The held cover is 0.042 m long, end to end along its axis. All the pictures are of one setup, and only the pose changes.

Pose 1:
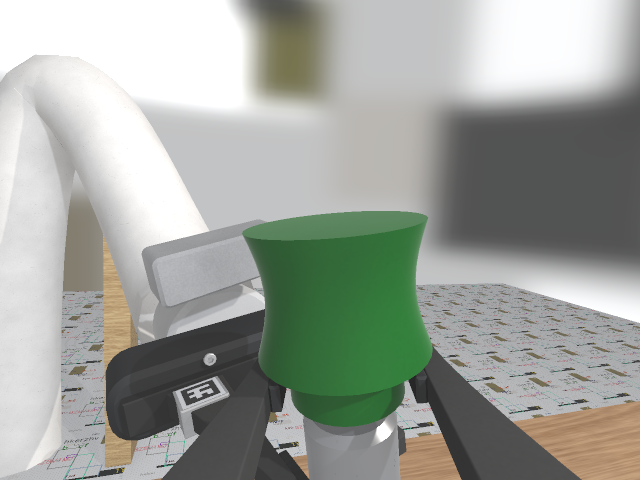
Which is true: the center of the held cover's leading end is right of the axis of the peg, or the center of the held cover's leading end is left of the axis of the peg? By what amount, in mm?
0 mm
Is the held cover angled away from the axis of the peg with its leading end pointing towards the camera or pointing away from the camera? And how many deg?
0 deg
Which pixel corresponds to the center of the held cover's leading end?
(347, 388)
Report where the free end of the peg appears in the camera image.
(348, 408)
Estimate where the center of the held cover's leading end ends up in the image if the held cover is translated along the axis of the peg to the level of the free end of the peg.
(348, 408)
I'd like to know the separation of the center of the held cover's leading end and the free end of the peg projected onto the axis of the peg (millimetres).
5 mm

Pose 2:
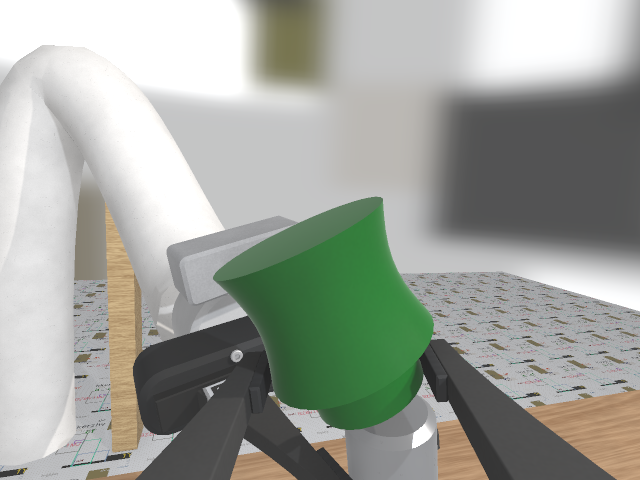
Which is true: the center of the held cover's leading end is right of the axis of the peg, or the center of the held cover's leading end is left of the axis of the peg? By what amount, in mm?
Left, 5 mm
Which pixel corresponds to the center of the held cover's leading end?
(369, 385)
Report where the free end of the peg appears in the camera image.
(388, 408)
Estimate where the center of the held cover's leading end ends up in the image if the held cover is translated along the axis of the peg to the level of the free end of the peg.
(371, 414)
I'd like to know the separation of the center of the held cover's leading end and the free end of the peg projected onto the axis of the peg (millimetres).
8 mm
